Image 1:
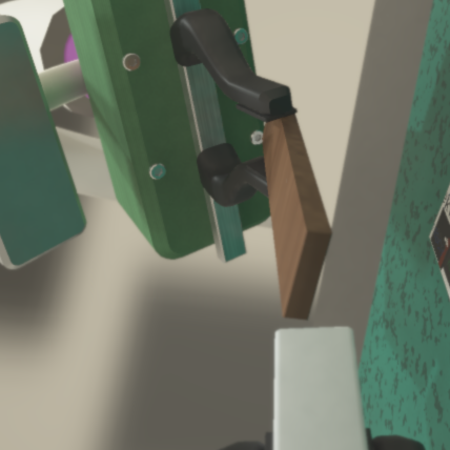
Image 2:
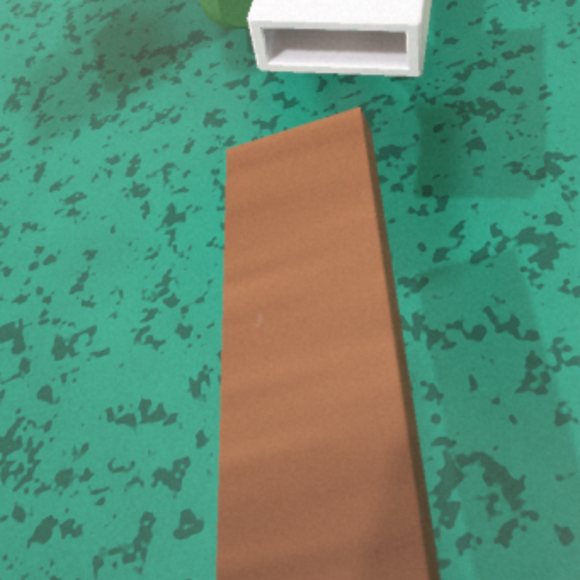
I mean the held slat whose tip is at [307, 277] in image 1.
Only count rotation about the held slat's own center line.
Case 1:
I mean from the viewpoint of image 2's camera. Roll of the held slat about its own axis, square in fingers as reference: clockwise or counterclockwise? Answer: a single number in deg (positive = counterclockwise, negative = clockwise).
21
